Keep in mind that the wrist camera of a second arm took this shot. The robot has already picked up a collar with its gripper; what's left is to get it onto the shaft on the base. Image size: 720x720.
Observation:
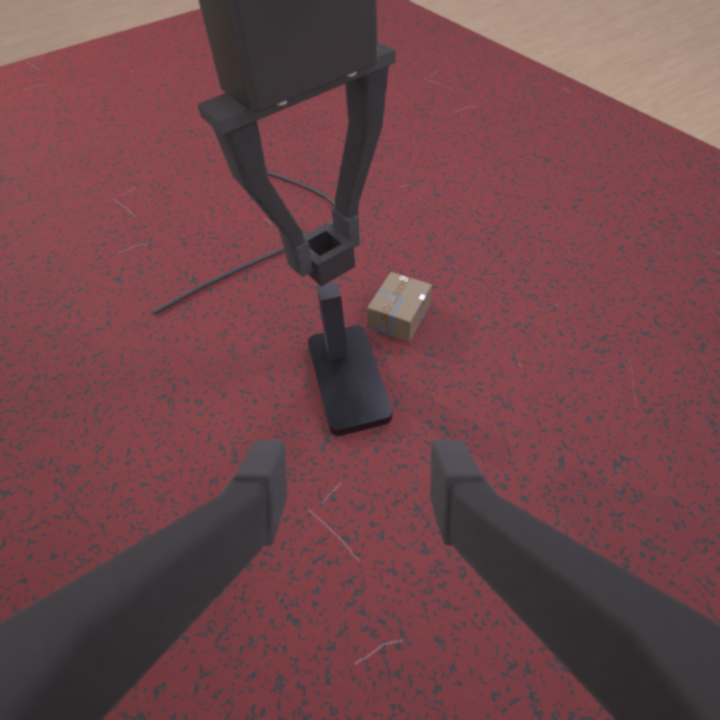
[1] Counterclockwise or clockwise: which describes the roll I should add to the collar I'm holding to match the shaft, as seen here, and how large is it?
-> Clockwise, 23°.
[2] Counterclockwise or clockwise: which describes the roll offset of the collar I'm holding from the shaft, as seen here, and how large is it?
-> Counterclockwise, 23°.
